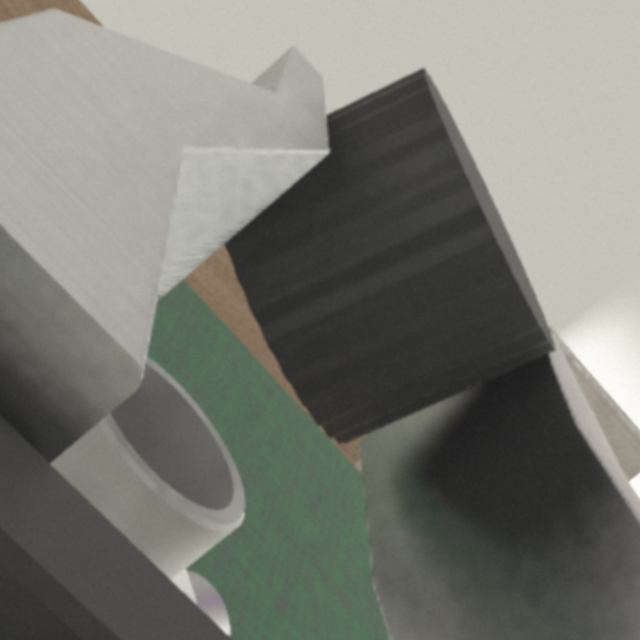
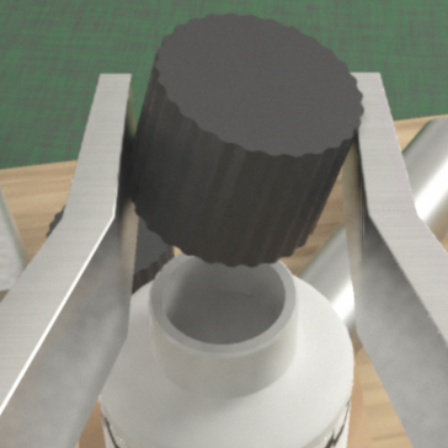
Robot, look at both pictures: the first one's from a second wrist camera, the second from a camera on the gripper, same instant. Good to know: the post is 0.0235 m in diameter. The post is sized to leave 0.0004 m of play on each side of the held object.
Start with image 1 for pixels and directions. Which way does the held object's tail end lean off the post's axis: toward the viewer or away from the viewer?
Away

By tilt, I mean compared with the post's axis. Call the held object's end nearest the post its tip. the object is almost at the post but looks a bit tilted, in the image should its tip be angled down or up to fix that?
its tip should be angled down.

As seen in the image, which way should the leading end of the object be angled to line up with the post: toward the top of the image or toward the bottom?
bottom

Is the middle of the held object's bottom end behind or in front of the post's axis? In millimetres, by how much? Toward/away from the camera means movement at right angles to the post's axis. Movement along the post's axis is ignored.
Behind, 7.6 mm

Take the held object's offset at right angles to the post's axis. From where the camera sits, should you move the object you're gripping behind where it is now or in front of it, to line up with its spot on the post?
In front

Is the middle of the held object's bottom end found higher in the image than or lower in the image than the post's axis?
Higher

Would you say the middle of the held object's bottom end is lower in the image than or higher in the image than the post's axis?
Higher

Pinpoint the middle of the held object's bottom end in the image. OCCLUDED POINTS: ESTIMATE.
[283, 304]

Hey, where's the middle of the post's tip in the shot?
[166, 428]

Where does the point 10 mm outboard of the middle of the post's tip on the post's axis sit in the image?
[242, 365]

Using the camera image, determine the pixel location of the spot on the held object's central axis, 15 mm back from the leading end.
[420, 241]

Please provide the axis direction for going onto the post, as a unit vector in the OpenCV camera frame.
[-0.74, 0.62, 0.23]

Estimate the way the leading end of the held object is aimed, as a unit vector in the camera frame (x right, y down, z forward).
[-0.89, 0.42, 0.18]

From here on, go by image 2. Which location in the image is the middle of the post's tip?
[223, 295]

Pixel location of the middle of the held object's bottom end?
[223, 191]

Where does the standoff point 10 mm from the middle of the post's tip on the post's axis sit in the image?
[222, 251]

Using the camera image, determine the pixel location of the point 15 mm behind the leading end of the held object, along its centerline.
[248, 119]

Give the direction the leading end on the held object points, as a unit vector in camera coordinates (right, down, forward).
[-0.28, 0.72, 0.64]

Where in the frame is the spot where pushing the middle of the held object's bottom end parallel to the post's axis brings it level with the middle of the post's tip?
[224, 257]

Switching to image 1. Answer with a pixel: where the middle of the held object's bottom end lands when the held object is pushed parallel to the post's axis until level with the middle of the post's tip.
[174, 395]
